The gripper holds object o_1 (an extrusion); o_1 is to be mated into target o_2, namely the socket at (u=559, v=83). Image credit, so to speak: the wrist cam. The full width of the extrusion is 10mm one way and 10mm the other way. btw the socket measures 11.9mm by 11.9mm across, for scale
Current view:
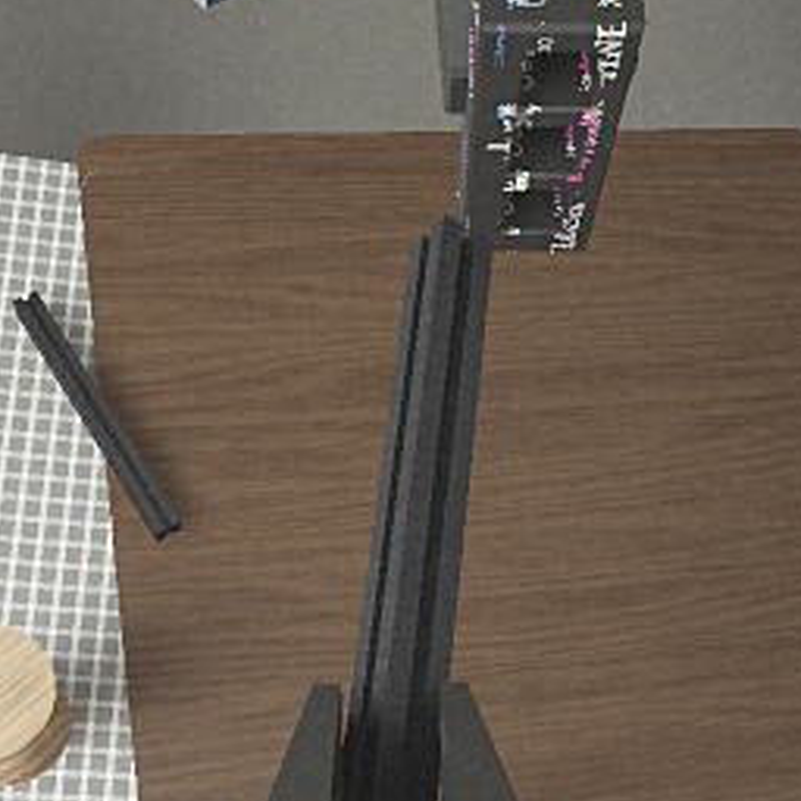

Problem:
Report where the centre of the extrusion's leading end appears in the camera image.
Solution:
(452, 243)
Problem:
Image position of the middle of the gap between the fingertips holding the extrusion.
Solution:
(390, 733)
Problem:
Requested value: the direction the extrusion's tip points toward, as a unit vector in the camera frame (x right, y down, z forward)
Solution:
[0.12, -0.92, 0.37]
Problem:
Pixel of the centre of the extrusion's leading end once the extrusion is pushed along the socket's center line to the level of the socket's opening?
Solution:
(451, 132)
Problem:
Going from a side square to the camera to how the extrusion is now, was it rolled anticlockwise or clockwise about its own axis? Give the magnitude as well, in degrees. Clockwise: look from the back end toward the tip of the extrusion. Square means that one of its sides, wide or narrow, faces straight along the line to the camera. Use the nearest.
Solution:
Clockwise, 30°
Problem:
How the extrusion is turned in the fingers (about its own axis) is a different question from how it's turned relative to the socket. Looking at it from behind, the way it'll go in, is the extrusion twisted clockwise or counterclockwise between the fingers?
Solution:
clockwise
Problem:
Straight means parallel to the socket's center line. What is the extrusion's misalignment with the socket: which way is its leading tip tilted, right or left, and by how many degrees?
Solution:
Right, 6 degrees
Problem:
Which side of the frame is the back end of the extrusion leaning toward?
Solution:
Left
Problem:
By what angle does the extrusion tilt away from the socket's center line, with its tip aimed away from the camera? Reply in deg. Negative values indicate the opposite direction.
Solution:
2
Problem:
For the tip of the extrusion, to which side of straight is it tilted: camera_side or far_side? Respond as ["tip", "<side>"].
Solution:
["tip", "far_side"]
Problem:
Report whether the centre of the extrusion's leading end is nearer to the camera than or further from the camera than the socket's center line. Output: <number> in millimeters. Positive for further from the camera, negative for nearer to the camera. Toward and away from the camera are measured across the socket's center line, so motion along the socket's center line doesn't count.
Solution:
9.1
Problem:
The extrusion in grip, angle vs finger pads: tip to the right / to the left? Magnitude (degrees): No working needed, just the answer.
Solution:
Right, 8°
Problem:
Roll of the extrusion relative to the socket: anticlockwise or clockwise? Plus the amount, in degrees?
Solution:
Clockwise, 31°
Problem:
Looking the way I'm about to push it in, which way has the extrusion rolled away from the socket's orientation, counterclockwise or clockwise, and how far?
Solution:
Clockwise, 31°.
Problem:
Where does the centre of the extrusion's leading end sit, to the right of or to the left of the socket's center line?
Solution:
Left
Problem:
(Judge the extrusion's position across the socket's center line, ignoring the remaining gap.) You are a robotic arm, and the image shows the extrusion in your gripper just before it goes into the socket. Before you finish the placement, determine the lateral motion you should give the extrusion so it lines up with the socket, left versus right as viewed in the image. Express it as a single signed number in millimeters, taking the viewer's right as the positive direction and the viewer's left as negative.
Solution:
+18.4 mm
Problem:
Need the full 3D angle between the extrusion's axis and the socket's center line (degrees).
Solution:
6°
